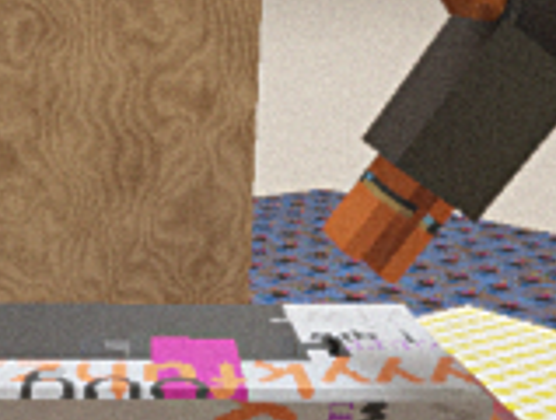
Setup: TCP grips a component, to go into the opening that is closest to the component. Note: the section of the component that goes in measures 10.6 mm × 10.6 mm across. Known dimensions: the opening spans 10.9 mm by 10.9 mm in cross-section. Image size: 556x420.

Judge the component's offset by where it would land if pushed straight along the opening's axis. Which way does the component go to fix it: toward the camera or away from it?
Toward the camera, 3 mm.

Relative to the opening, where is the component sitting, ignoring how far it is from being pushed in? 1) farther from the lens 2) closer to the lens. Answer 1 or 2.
1

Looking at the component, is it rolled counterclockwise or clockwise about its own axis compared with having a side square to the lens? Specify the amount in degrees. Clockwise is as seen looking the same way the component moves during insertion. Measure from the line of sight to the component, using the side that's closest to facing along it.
28° counterclockwise

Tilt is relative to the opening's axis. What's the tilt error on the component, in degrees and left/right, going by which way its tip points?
33° left

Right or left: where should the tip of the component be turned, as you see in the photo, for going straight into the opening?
right
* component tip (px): (356, 256)
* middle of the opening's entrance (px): (311, 345)
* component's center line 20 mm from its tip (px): (441, 148)
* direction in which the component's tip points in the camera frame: [-0.56, 0.77, 0.31]
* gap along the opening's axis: 14 mm
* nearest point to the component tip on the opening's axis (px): (317, 258)
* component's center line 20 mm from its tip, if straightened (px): (367, 124)
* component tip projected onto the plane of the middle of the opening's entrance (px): (350, 343)
